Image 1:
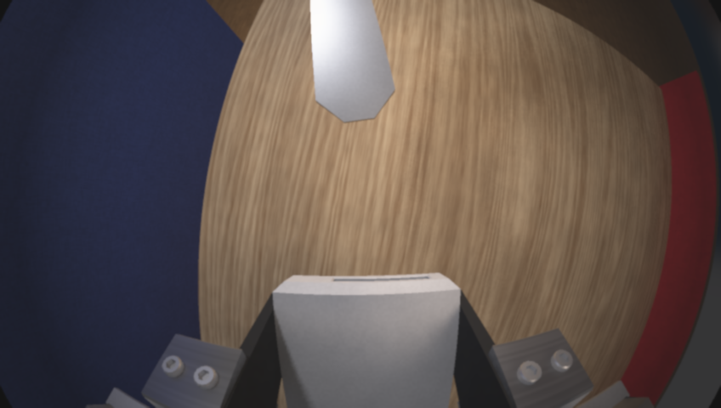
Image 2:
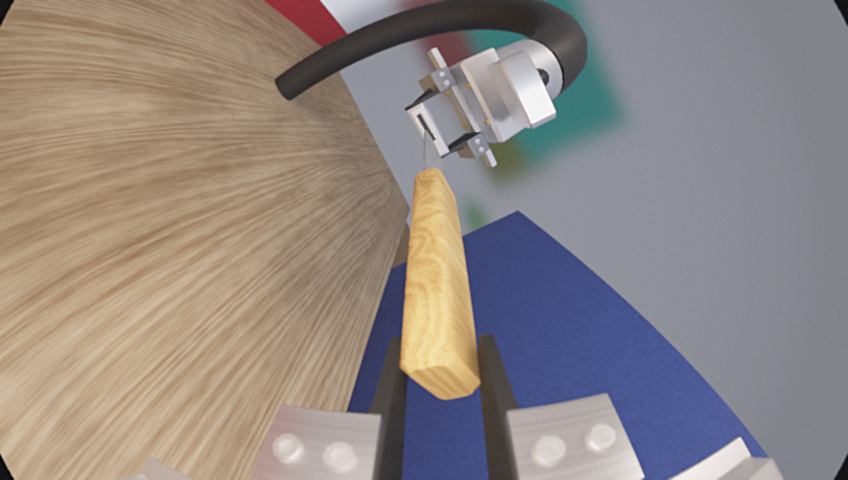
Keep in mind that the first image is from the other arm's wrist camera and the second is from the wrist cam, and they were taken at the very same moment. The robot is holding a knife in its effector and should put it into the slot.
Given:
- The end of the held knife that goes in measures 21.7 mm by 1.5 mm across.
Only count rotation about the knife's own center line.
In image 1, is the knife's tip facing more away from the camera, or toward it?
Toward
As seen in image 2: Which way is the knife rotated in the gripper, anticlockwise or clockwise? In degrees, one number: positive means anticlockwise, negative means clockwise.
24
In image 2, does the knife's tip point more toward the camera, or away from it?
Away
